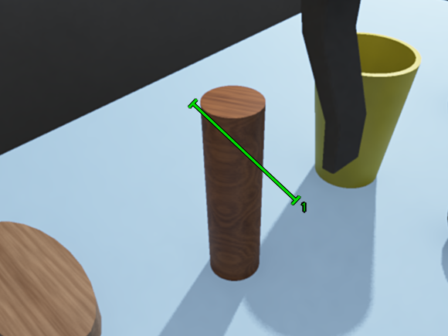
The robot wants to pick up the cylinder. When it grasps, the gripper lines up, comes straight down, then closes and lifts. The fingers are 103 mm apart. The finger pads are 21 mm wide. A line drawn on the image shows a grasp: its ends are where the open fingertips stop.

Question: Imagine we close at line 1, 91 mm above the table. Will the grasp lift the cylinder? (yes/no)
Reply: yes
